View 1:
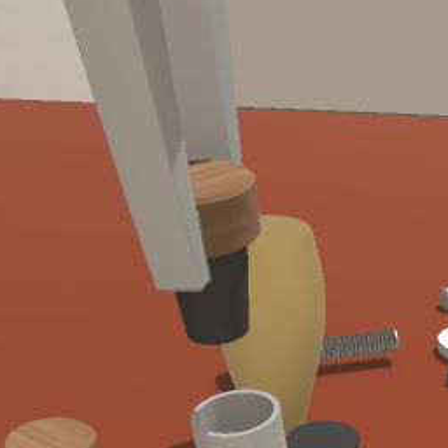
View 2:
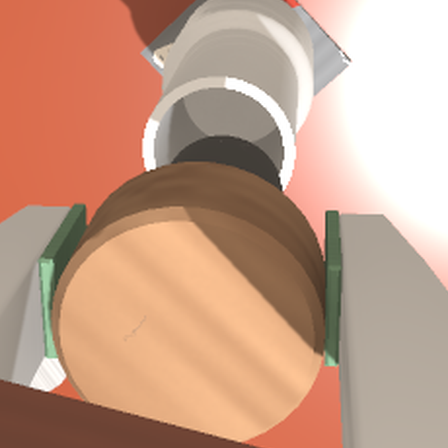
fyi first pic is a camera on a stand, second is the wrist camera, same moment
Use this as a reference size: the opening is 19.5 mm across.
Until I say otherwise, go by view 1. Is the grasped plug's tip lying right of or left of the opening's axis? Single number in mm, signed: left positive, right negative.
0
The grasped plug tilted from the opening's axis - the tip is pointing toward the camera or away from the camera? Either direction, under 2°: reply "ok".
ok
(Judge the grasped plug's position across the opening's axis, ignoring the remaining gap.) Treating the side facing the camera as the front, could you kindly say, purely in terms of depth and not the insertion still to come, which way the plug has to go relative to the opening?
Toward the front
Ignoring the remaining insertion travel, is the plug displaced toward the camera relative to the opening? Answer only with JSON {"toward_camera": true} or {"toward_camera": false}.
{"toward_camera": false}
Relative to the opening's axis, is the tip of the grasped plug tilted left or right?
Left
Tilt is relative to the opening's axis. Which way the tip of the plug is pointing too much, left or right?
It points too much to the left.
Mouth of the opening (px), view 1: (235, 412)
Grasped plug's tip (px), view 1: (218, 329)
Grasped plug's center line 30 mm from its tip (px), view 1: (201, 215)
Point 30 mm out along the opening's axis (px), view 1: (215, 306)
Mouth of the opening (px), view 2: (218, 152)
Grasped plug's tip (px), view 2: (223, 192)
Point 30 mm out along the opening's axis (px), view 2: (198, 222)
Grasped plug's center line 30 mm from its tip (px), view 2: (197, 297)
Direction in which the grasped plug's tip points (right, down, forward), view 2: [0.05, -0.41, 0.91]
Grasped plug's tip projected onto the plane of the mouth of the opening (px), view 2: (235, 143)
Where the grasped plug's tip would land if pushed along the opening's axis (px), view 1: (232, 407)
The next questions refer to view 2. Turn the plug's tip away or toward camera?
away
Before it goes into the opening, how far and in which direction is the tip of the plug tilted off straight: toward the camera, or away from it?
2.5° toward the camera
